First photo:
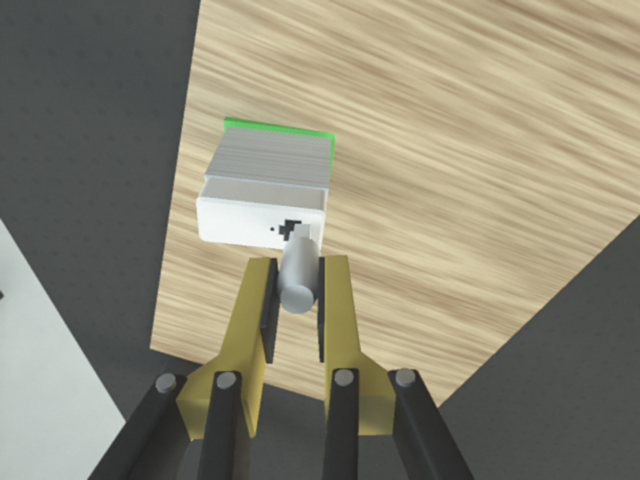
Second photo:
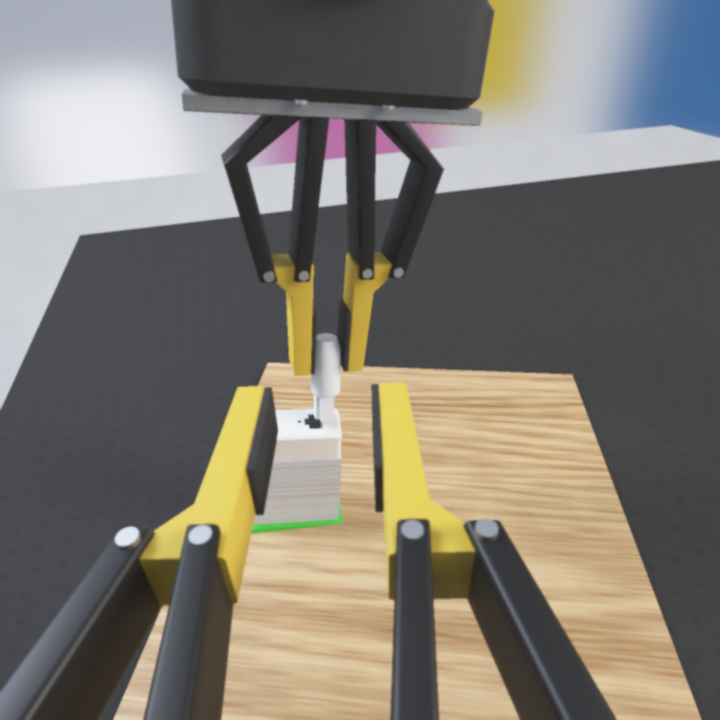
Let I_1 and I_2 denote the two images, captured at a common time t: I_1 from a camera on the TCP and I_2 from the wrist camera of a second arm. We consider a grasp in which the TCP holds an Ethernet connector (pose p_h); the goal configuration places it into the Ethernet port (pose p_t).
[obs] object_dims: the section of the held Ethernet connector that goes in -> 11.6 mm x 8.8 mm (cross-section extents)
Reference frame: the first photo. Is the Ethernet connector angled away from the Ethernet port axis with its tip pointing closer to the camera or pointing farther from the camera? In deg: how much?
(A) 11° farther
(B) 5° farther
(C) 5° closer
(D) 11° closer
A
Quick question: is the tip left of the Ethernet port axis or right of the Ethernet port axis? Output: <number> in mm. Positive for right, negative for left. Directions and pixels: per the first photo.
+5.2
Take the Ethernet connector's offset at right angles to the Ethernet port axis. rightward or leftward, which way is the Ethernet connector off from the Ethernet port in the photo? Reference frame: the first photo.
rightward
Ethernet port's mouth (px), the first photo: (292, 231)
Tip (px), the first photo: (303, 235)
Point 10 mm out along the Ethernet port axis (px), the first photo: (289, 246)
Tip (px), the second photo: (325, 416)
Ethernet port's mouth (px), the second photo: (315, 421)
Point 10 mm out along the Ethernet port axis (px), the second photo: (315, 407)
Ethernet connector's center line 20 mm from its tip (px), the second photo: (325, 382)
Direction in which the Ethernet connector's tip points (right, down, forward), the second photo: [-0.04, 0.92, 0.39]
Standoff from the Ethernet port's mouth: 2.9 mm
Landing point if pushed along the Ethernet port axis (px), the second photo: (324, 420)
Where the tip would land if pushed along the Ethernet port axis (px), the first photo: (304, 231)
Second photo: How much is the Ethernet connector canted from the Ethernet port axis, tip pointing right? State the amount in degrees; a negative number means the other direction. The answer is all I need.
+1
